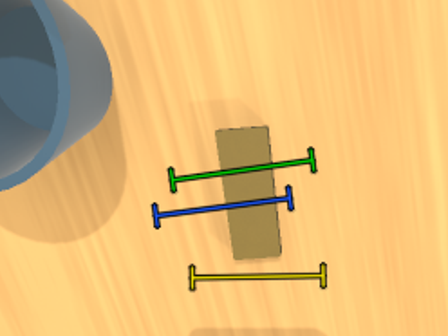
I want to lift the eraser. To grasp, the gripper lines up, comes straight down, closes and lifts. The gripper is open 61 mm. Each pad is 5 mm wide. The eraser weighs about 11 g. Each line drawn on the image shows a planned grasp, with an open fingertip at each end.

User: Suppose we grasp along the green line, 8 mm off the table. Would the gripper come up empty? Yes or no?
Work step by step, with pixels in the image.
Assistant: Open fingertips: (172, 180) and (312, 160)
Way in: clear.
The fingers overlap it by 4 mm from their tips.
Width at the pads: 20 mm
Once gripped, the pads press on it head-on.
Weight: about 11 g
Center of mass: (250, 194), 11 mm horizontally from the middle of where it's gripped
The pads can hold that.
Answer: No
